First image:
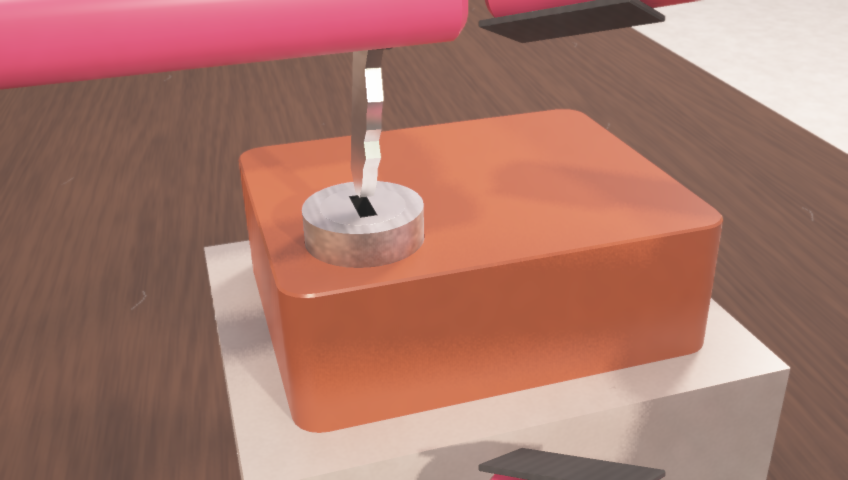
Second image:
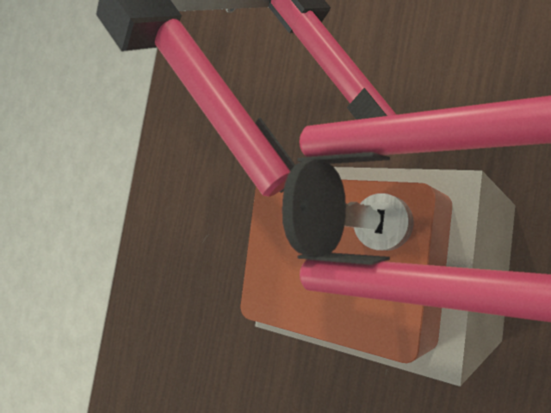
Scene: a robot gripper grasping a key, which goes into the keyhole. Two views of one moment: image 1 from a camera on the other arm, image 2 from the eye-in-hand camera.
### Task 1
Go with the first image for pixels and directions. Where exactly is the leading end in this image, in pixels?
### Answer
[364, 193]
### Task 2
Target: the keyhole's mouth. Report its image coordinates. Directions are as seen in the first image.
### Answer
[362, 205]
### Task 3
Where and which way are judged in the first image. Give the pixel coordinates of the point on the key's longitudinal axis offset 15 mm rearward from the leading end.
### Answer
[367, 104]
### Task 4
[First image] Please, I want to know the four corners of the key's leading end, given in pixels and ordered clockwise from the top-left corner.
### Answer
[355, 191], [369, 190], [373, 196], [359, 197]
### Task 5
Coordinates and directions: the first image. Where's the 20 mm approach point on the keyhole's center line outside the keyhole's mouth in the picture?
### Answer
[355, 88]
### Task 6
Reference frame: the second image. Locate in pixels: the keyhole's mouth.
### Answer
[379, 221]
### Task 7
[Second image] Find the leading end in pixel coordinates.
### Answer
[376, 218]
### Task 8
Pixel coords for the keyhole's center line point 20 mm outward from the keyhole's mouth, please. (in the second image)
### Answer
[356, 216]
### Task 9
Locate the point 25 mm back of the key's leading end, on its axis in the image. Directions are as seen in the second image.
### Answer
[339, 212]
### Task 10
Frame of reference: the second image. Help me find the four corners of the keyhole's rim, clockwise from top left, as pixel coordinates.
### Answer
[377, 209], [385, 209], [382, 234], [374, 233]
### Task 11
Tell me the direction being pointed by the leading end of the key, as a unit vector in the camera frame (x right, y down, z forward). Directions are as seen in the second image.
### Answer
[0.63, 0.10, 0.77]
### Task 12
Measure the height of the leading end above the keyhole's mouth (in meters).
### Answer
0.002
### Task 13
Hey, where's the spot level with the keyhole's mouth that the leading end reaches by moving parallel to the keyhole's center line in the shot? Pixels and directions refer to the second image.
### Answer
[379, 219]
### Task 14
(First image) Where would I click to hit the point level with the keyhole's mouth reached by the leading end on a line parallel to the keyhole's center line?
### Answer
[365, 207]
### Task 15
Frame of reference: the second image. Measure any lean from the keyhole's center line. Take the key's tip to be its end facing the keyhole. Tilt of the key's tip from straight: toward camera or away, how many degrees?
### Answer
Toward, 5°
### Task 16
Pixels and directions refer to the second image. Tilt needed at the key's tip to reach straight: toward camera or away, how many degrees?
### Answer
Away, 5°
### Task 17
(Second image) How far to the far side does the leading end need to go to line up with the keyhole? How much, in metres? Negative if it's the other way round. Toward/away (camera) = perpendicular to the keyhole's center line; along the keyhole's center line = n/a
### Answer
0.000
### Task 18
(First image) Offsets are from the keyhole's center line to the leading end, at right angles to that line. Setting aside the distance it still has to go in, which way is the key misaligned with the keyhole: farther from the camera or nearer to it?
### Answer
Nearer
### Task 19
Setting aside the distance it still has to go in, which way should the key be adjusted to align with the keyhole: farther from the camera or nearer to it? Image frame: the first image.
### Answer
Farther
